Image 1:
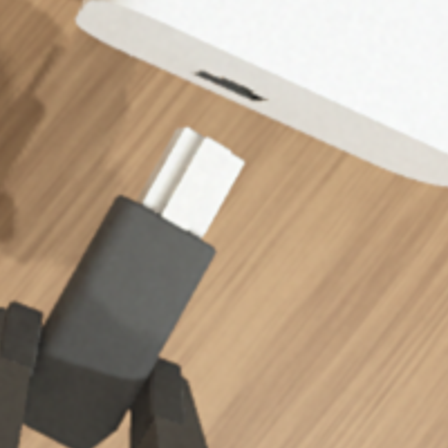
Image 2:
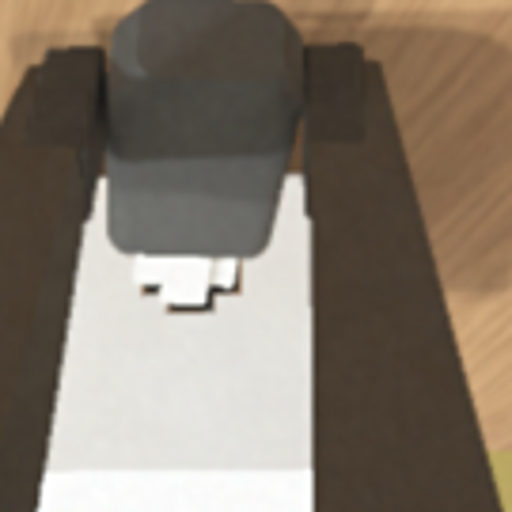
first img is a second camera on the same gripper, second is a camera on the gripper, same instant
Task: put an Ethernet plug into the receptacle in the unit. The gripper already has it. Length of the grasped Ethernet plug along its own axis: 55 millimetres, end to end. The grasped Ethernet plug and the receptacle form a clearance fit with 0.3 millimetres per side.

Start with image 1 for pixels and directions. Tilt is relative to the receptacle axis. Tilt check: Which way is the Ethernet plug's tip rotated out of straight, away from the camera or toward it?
The tip is rotated 2° away from the camera.

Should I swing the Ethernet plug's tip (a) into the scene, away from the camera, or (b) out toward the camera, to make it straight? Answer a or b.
b

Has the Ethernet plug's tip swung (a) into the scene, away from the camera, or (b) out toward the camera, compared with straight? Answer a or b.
a

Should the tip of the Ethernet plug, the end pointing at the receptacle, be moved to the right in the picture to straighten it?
No

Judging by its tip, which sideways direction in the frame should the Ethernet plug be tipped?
Left

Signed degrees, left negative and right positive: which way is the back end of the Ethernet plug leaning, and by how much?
-7°

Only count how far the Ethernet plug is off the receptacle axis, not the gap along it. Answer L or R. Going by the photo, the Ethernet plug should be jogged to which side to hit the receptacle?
L

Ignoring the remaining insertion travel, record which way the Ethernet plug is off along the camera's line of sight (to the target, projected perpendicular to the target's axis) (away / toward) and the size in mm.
Toward, 3 mm

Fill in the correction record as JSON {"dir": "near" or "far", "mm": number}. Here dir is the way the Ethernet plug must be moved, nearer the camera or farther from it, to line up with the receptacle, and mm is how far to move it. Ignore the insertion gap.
{"dir": "far", "mm": 3}
